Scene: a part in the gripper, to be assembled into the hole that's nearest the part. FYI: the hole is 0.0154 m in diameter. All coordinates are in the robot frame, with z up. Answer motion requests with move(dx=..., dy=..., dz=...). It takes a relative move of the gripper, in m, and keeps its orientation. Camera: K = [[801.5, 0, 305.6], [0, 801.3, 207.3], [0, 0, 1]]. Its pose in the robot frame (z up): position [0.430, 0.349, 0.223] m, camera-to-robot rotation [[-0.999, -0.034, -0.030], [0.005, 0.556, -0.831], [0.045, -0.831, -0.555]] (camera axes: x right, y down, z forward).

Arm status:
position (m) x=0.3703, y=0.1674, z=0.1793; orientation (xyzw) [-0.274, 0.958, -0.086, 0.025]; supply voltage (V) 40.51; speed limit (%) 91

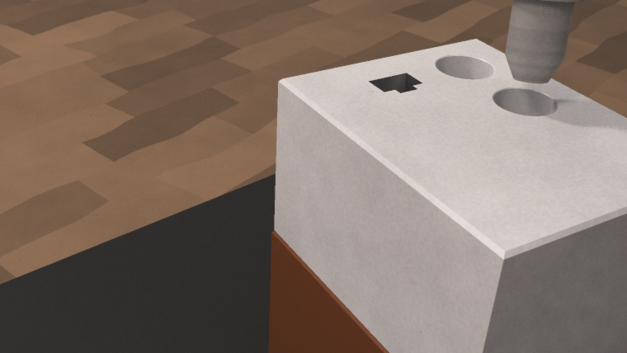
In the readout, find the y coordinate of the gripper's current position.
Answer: 0.1674 m
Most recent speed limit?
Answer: 91%
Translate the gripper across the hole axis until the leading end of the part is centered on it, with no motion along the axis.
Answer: move(dx=-0.0010, dy=-0.0034, dz=0.0000)
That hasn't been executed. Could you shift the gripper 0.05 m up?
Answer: move(dx=0.0000, dy=0.0000, dz=0.0500)
